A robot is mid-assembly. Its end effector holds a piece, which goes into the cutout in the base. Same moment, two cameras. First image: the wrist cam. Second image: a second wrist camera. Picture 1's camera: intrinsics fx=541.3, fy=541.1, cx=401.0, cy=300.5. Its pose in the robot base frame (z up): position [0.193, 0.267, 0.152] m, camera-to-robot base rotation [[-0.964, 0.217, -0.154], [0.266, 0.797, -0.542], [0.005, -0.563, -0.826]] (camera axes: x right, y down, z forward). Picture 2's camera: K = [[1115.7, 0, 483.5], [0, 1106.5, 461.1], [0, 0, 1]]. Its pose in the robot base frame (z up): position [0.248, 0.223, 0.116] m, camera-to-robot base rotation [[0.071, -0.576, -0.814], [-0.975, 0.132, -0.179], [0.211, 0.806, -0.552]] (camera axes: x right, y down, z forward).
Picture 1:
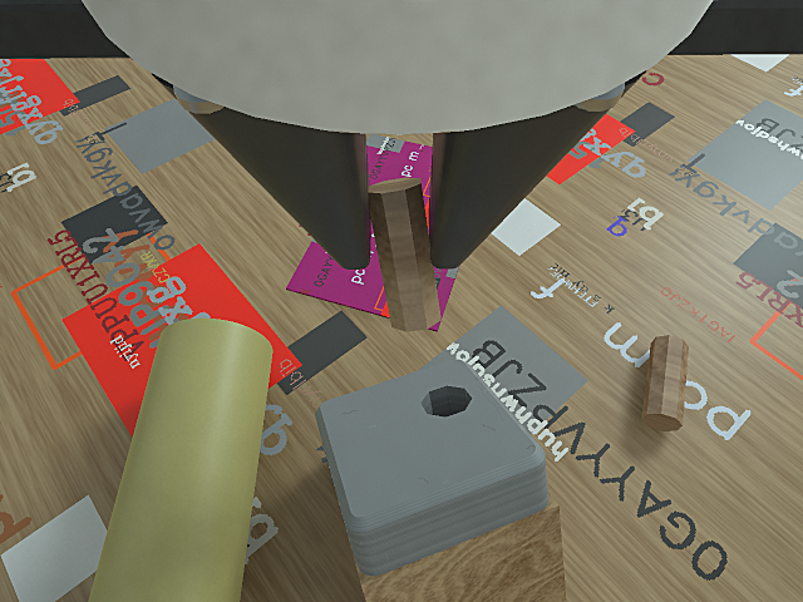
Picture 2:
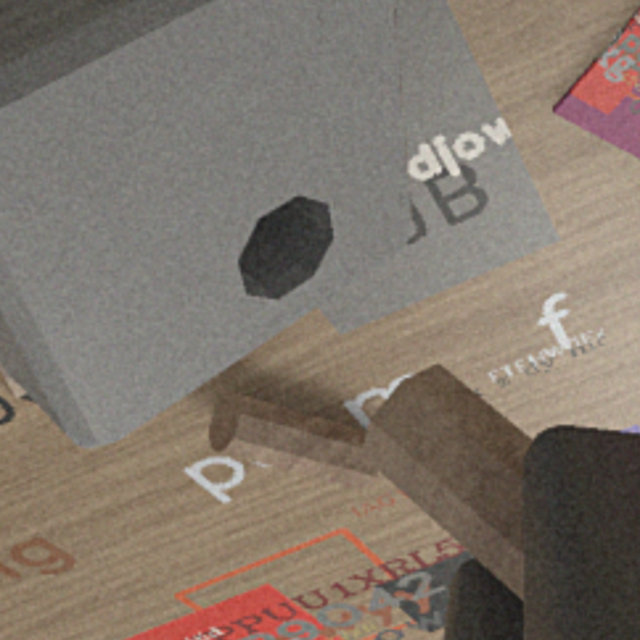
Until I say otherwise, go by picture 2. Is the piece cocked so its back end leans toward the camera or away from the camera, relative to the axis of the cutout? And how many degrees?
Away, 1°

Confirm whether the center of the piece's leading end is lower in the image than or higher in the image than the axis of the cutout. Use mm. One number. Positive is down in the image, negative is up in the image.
4.6

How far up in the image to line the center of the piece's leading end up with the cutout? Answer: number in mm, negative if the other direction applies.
4.6

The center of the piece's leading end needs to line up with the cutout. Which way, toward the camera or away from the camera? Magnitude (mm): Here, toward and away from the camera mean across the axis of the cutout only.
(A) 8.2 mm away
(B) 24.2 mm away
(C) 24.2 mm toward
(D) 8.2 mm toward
A

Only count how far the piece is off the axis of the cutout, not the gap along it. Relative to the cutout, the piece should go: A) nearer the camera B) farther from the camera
B

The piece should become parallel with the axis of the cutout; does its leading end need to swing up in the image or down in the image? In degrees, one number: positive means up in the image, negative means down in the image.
0
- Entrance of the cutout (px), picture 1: (446, 400)
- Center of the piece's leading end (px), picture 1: (416, 318)
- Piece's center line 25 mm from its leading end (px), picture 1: (395, 196)
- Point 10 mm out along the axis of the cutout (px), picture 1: (439, 365)
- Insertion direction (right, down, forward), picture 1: [0.18, 0.89, 0.42]
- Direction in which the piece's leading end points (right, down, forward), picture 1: [0.16, 0.90, 0.41]
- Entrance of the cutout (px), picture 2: (287, 249)
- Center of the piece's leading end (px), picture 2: (409, 415)
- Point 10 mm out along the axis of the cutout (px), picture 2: (353, 302)
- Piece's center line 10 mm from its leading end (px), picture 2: (494, 488)
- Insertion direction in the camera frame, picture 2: [-0.70, -0.59, 0.41]
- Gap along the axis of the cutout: 27.1 mm
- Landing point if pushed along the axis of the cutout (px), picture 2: (212, 249)
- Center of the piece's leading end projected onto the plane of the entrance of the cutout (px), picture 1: (436, 426)
